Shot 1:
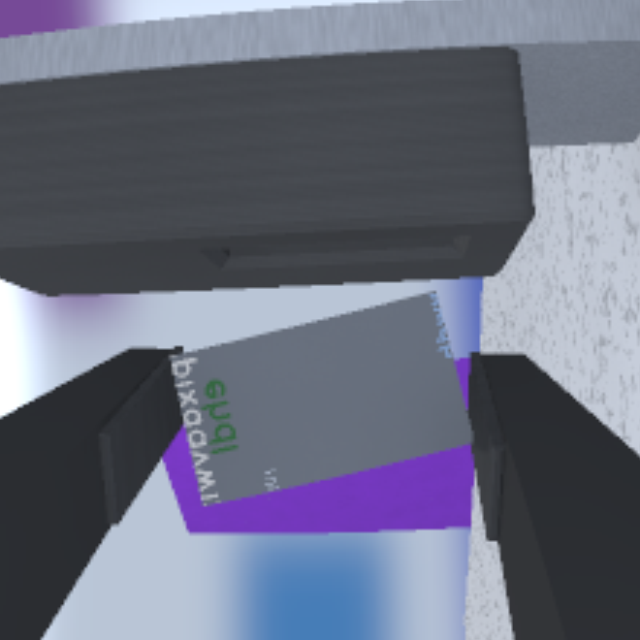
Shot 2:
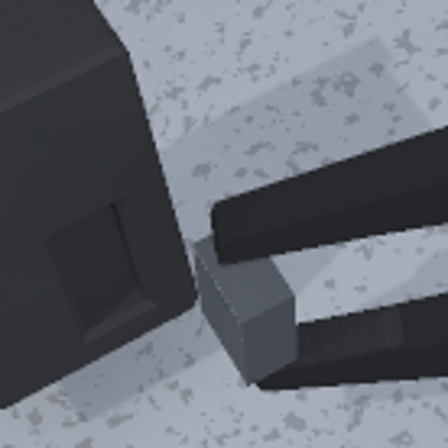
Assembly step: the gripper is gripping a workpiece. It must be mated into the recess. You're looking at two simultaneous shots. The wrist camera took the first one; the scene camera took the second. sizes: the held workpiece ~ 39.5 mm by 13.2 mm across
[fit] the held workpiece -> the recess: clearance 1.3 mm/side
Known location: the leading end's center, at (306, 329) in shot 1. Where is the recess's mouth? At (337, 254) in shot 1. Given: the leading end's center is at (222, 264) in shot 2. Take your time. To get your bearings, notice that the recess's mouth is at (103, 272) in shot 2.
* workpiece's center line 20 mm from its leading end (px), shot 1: (337, 459)
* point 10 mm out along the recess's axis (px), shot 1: (339, 309)
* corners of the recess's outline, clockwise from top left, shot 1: (211, 251), (458, 238), (453, 256), (229, 267)
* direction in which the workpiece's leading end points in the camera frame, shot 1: [-0.23, -0.94, 0.23]
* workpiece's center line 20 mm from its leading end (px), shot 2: (265, 334)
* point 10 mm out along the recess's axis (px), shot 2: (123, 303)
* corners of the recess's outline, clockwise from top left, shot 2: (53, 238), (118, 205), (149, 304), (89, 336)
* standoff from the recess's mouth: 15.9 mm
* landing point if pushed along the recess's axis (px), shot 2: (190, 217)
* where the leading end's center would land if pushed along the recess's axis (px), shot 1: (303, 226)

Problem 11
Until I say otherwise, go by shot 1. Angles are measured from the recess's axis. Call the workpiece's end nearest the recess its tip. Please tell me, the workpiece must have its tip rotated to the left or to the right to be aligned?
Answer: To the right.

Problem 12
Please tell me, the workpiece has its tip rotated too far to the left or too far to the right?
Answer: Too far to the left.

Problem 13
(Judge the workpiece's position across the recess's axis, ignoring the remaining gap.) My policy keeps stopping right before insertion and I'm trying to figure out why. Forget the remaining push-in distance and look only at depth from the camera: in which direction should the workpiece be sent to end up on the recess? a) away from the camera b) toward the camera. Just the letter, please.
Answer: a

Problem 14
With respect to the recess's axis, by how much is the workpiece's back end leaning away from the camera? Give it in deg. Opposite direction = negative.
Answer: -1

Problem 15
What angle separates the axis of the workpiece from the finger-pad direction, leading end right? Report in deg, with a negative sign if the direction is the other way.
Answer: -15

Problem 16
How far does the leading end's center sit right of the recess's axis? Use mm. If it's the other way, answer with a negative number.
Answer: -5.5
